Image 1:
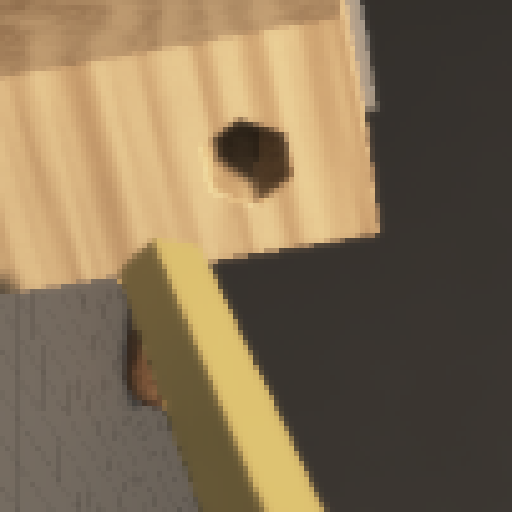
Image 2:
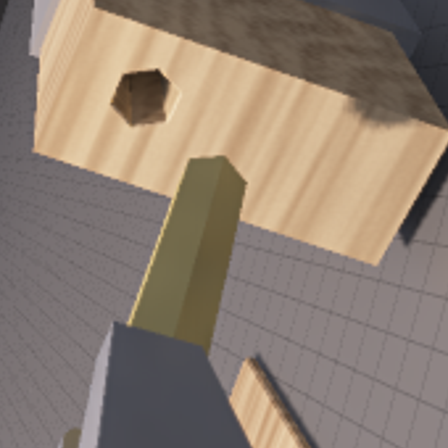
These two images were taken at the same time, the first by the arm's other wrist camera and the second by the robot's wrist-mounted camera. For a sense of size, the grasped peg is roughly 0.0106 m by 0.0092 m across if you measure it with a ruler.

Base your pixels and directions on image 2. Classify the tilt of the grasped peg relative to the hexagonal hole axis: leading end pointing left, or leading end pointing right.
Right

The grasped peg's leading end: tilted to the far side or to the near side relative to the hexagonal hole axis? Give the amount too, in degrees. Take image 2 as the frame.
8.7° to the far side

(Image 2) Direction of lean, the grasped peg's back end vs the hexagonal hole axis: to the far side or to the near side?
Near side

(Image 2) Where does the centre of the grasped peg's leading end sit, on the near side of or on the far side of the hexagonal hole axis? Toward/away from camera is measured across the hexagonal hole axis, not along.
Far side

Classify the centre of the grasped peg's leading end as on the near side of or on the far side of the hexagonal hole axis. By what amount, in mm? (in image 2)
3.7 mm to the far side
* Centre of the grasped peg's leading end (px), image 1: [164, 278]
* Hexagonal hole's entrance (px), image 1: [247, 162]
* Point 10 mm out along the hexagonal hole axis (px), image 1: [245, 199]
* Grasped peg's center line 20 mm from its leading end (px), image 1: [202, 372]
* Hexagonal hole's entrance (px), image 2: [145, 98]
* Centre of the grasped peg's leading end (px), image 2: [211, 184]
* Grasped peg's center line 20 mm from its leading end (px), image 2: [194, 244]
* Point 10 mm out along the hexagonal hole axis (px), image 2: [149, 126]
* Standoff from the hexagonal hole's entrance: 24.0 mm
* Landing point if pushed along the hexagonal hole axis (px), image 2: [196, 110]
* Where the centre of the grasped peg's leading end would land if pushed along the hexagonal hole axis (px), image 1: [177, 181]

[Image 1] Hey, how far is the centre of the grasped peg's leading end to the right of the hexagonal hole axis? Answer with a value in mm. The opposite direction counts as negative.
-8.3

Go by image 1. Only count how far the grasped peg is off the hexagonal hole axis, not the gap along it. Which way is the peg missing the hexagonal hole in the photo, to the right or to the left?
It's missing it to the left.
